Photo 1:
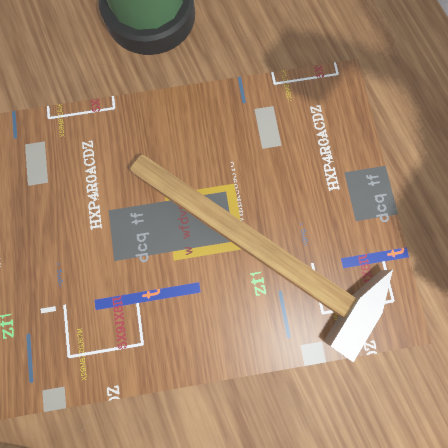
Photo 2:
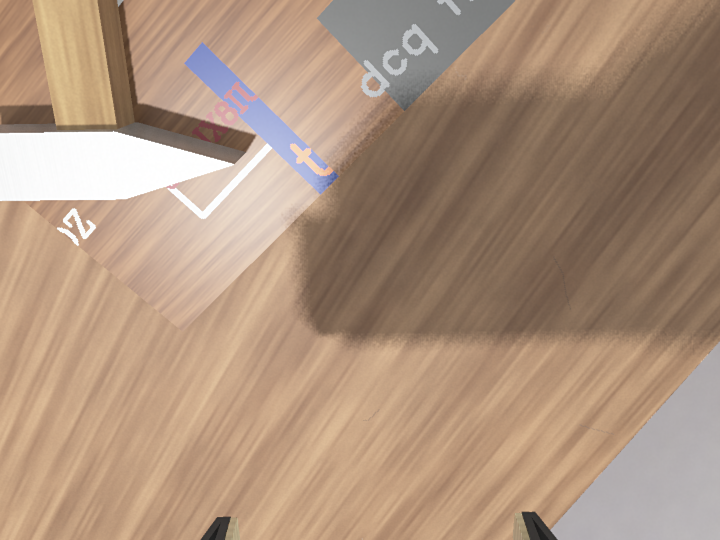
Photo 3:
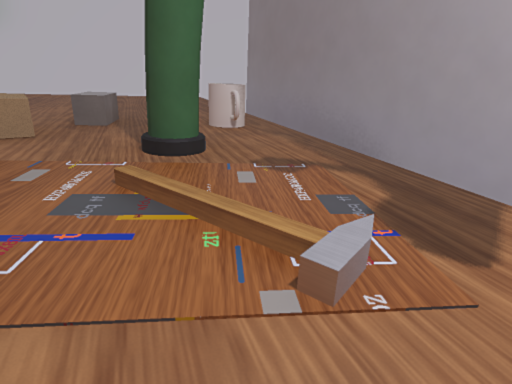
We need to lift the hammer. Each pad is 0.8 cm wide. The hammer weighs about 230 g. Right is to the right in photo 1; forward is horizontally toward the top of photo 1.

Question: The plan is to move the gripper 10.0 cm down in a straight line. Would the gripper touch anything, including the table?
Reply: Yes.
